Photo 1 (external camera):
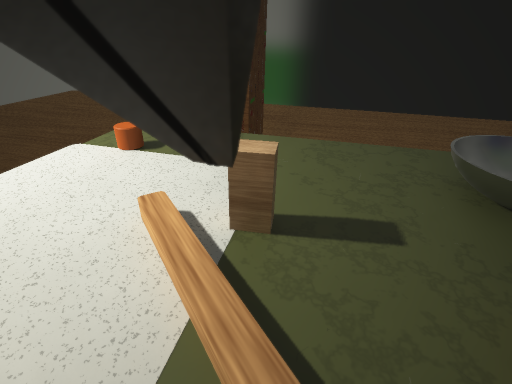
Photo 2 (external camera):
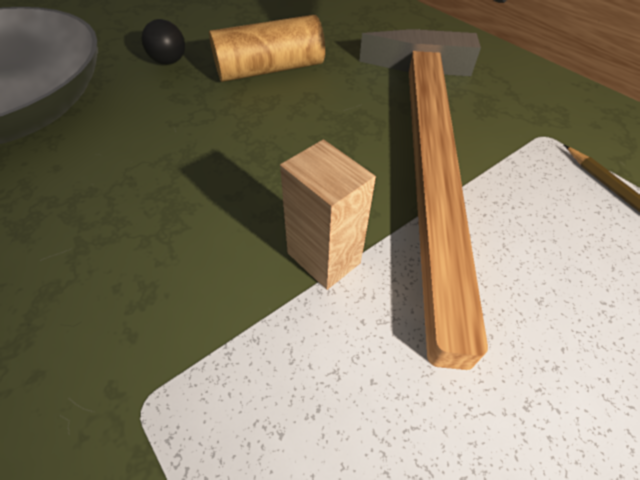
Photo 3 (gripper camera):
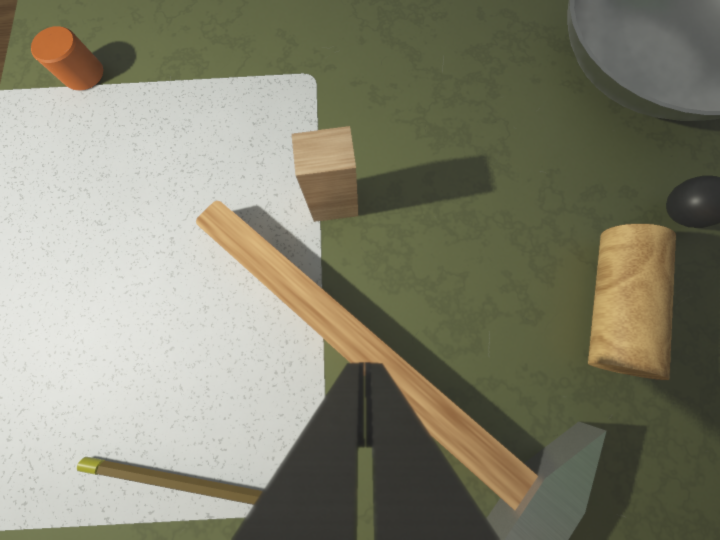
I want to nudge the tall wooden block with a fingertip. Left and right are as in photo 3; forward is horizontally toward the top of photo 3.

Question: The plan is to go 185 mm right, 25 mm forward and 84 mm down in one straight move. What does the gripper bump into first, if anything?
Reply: The rod
